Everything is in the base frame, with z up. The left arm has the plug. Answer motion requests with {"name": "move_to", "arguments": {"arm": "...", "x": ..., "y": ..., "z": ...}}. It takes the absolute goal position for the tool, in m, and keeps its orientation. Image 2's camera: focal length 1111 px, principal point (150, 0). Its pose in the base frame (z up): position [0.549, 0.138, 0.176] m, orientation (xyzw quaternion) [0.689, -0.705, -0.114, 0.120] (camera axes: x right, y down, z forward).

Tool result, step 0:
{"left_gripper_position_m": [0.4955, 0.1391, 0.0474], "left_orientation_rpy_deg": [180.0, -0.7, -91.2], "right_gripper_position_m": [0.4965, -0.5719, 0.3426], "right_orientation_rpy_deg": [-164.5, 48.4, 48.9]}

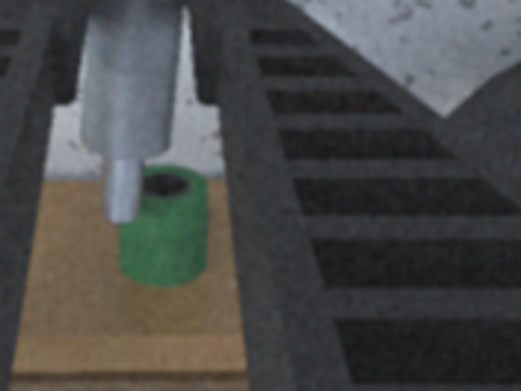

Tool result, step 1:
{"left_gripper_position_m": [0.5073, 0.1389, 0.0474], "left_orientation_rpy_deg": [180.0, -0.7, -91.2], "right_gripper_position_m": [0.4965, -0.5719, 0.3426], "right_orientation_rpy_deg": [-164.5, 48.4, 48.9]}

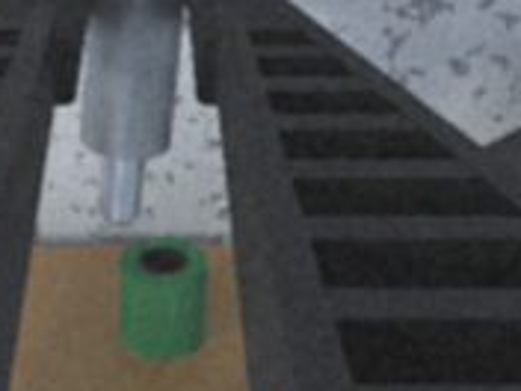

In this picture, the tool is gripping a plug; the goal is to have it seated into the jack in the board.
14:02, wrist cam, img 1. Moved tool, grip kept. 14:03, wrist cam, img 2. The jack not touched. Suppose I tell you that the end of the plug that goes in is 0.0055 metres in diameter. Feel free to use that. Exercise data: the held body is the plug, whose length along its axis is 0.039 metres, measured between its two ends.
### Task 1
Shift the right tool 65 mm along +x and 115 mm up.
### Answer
{"name": "move_to", "arguments": {"arm": "right", "x": 0.5615, "y": -0.5719, "z": 0.4576}}
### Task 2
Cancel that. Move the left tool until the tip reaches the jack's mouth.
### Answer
{"name": "move_to", "arguments": {"arm": "left", "x": 0.4951, "y": 0.1332, "z": 0.0385}}
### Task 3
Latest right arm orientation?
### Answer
[-164.5, 48.4, 48.9]
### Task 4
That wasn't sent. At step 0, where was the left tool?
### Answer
[0.4955, 0.1391, 0.0474]
